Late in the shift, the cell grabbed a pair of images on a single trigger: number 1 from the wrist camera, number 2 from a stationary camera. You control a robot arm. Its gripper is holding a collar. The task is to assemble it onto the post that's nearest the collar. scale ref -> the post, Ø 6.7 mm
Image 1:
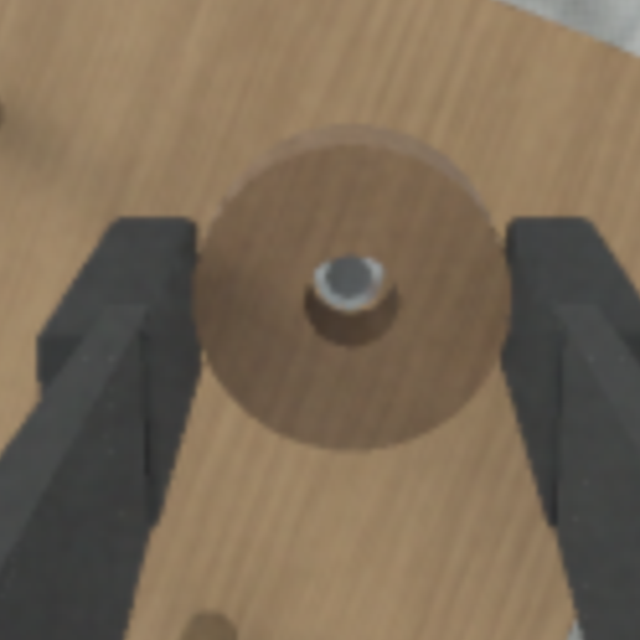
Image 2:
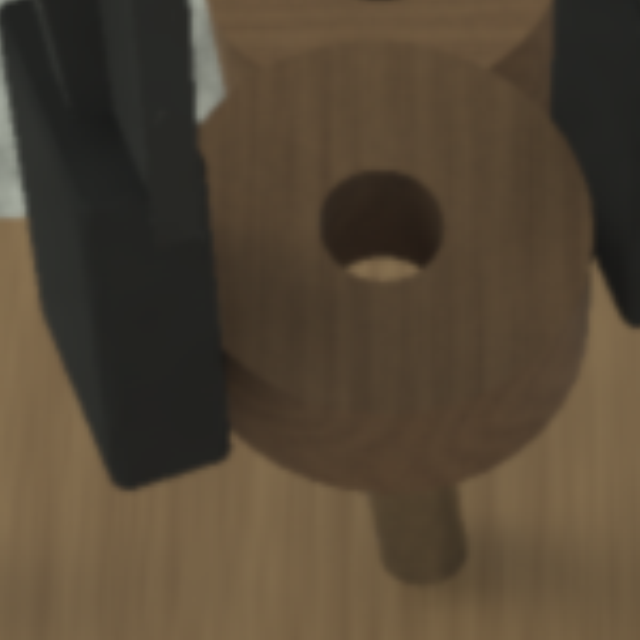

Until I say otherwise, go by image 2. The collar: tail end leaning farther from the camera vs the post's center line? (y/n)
no
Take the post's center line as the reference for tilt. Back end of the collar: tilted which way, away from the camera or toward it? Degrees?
Toward the camera, 10°
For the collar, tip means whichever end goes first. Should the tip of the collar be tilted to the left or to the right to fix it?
The tip should be tilted to the right.
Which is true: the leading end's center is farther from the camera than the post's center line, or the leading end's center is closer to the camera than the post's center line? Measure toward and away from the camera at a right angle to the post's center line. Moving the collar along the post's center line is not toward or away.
farther
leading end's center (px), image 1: [351, 269]
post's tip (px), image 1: [348, 275]
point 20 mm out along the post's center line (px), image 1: [340, 290]
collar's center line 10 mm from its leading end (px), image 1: [351, 296]
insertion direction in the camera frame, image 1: [0.00, -0.07, 1.00]
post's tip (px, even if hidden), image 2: [387, 347]
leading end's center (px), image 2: [384, 312]
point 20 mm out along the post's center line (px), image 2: [354, 159]
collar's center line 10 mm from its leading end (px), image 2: [382, 239]
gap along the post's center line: 2.8 mm
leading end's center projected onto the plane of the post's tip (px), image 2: [388, 337]
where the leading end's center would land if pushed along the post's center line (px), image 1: [352, 267]
